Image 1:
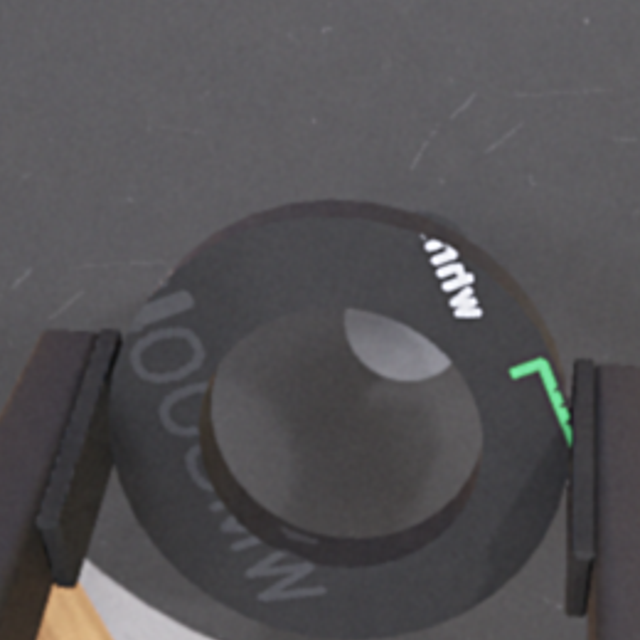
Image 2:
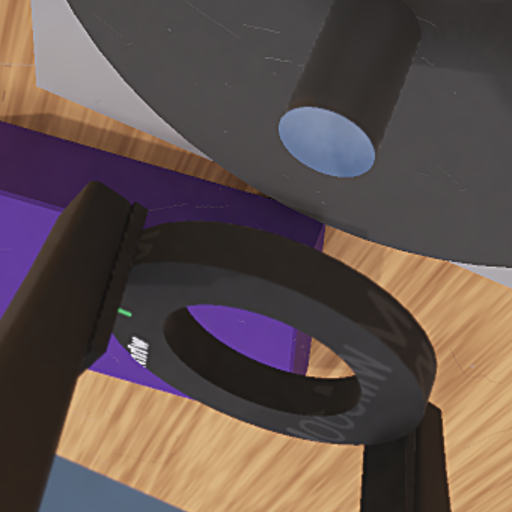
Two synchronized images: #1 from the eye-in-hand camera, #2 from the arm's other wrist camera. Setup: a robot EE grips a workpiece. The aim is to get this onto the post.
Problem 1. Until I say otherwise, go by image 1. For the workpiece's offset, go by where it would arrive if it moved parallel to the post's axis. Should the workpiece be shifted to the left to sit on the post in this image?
No
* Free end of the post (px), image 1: (406, 323)
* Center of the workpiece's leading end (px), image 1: (348, 417)
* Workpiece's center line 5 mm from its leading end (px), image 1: (341, 441)
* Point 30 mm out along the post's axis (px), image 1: (377, 443)
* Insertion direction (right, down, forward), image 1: [-0.01, -0.44, 0.90]
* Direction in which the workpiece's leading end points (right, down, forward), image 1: [-0.02, -0.44, 0.90]
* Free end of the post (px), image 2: (326, 143)
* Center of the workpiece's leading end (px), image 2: (278, 324)
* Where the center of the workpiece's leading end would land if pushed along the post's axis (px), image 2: (344, 157)
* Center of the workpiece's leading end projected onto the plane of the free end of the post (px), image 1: (376, 321)
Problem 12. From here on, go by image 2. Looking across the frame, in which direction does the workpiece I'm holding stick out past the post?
To the right.
